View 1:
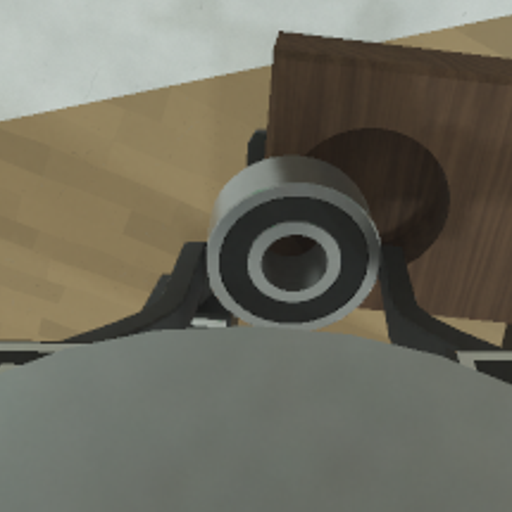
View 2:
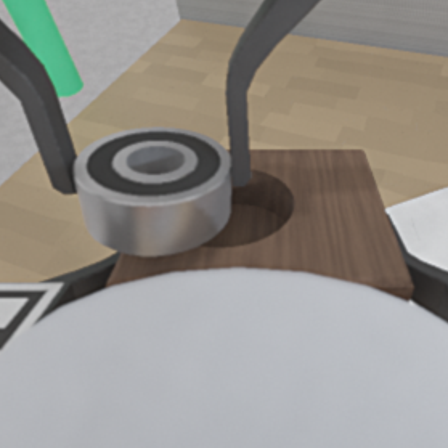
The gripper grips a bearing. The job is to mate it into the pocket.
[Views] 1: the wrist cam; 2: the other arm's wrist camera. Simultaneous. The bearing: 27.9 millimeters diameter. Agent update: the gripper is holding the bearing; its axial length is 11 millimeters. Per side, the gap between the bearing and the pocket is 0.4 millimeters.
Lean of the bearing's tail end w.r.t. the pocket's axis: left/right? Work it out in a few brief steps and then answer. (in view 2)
Leading end at [160, 207]
10 mm back along its center line: [156, 164]
If it were straight, that would be at [151, 164]
The difference has a component of 5.5 px right
At about 5.59 px/mm, that's 5.5 / 5.59 = 1.0 mm
Its tail end leans asin(1.0 / 10) = 6° that way, so its leading end points left
Answer: Right
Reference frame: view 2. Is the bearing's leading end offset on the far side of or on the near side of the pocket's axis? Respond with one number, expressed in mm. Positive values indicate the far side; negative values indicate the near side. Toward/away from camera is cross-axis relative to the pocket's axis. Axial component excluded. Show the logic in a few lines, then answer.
View 2: leading end at [160, 207], pocket at [227, 202]
View 1: leading end at [290, 230], pocket at [367, 206]
Let g be the gap along the axis, d the offset away from view 2's camera, and s the offset to the right in view 2
s ≈ -13.7 mm
In view 2 it looks 0.2 mm out along the axis: 0.81 g + 0.58 d + 0.06 s = 0.2
In view 1 it looks 2.0 mm out along the axis: 0.45 g - 0.89 d + 0.04 s = 2.0
Solving: g = 2.4 mm, d = -1.6 mm
Answer: -1.6
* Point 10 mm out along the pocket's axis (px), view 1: [371, 234]
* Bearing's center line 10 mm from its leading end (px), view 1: [294, 260]
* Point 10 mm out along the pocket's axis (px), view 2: [224, 161]
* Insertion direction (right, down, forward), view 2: [0.00, 0.81, 0.58]
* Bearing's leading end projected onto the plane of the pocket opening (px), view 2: [162, 216]
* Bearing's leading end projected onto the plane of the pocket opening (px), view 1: [291, 224]
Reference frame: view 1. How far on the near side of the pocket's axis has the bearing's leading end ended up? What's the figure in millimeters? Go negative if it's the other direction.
-3.0
